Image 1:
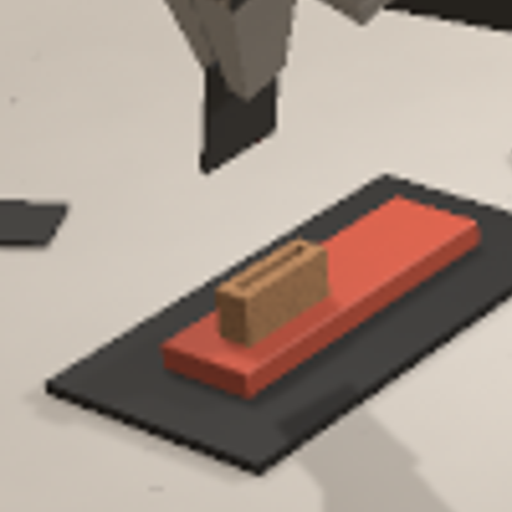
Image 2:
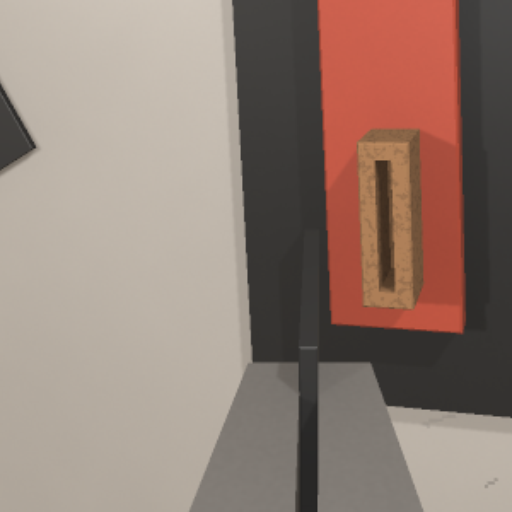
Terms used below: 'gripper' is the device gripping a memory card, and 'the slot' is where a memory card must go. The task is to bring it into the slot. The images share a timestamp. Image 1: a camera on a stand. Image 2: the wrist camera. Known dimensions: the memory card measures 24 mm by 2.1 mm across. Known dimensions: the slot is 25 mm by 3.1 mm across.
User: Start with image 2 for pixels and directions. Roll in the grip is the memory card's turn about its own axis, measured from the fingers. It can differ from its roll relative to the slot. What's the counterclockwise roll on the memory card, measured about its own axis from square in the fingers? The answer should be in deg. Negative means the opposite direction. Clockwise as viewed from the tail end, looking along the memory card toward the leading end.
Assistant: 0
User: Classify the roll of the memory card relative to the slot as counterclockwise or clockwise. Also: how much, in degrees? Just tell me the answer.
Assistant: Clockwise, 3°
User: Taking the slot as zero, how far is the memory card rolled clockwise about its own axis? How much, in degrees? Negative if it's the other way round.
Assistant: 3
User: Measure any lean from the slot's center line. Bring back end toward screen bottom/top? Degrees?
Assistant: Toward screen top, 5°
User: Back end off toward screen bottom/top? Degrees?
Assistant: Toward screen bottom, 5°
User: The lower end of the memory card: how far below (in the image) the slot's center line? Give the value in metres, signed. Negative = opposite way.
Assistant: 0.0027
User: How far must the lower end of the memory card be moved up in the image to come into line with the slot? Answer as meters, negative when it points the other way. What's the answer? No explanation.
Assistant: 0.0027
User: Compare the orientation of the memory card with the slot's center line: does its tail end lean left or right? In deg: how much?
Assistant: Right, 15°
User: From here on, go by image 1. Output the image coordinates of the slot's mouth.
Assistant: [271, 267]
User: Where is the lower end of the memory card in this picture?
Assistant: [237, 152]
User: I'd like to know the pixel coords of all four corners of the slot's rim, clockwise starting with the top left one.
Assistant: [233, 286], [298, 246], [307, 249], [243, 289]
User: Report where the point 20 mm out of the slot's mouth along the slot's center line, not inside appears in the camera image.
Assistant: [265, 195]
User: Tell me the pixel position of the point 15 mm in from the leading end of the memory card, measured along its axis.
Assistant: [240, 103]
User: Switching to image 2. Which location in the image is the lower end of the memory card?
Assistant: [311, 304]
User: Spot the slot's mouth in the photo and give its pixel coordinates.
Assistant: [384, 227]
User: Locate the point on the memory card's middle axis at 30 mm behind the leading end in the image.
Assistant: [309, 433]
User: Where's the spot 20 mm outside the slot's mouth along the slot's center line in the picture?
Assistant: [362, 264]
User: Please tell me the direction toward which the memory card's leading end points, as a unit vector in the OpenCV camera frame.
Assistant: [0.00, -0.22, 0.98]
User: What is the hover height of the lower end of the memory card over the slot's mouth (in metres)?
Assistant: 0.0312 m
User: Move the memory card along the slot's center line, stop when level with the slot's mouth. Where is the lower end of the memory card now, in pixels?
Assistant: [357, 239]
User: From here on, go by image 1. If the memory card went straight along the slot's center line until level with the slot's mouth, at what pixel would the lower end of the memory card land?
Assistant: [248, 266]
